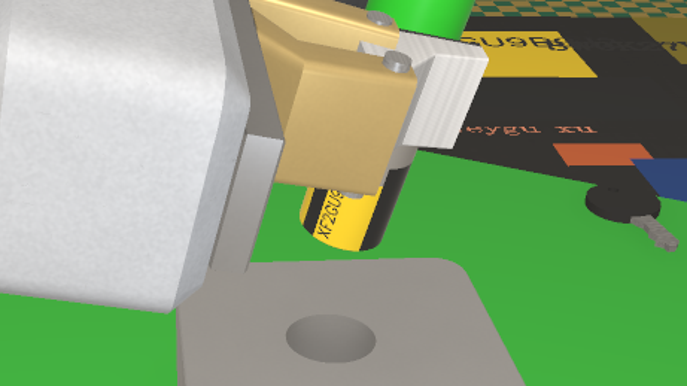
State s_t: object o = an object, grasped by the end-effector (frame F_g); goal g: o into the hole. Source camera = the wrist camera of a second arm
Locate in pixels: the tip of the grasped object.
[340, 226]

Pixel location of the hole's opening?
[330, 337]

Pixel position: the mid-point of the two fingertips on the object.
[449, 67]

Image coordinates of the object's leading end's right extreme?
[381, 237]

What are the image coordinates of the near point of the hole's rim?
[328, 362]

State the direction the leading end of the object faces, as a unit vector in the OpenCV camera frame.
[-0.24, 0.72, 0.65]

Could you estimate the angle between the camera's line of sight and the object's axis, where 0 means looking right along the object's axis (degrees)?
59.7

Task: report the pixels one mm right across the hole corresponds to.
4.5

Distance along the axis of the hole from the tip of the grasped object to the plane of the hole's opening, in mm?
27 mm

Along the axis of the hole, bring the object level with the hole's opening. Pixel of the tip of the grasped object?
[331, 334]

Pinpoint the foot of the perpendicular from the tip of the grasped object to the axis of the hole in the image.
[339, 229]

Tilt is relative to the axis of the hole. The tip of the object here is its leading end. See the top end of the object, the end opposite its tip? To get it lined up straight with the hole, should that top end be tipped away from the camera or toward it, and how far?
Away from the camera, 4.3 degrees.

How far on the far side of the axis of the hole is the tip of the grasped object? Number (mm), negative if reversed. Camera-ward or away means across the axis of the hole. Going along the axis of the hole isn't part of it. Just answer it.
1

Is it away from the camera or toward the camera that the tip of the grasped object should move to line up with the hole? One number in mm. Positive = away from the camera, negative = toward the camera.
-1

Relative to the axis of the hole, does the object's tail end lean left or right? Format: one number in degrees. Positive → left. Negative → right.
-13.1

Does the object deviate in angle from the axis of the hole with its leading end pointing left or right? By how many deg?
13.1° left
